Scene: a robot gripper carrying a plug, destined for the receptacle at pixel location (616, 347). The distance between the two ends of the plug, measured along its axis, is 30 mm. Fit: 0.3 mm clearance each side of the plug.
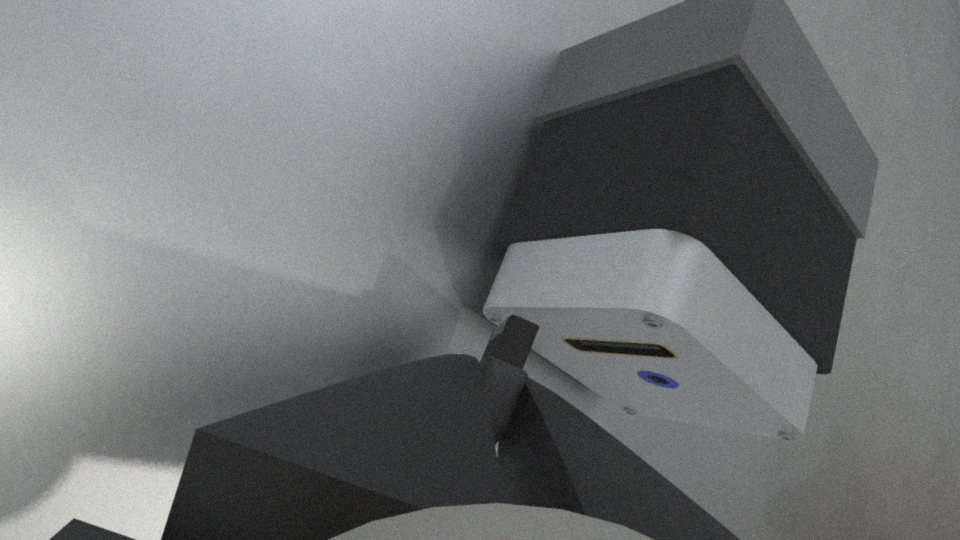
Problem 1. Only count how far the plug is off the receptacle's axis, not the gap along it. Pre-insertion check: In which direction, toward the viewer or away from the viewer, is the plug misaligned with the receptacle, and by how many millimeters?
Toward the viewer, 11.1 mm
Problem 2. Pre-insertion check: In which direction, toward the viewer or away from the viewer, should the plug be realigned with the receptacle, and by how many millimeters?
Away from the viewer, 11.1 mm
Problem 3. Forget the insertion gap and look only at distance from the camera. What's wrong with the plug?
Too close to the camera.
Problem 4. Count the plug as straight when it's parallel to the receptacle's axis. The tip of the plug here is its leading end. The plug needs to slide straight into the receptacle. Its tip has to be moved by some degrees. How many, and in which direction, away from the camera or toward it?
6 degrees, away from the camera.
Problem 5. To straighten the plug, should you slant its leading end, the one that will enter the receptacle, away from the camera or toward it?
away
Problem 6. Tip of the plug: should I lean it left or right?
Left.
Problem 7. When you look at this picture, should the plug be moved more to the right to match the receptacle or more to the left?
right
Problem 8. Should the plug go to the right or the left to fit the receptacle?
It should go to the right.
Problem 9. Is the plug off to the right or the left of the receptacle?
It's off to the left.
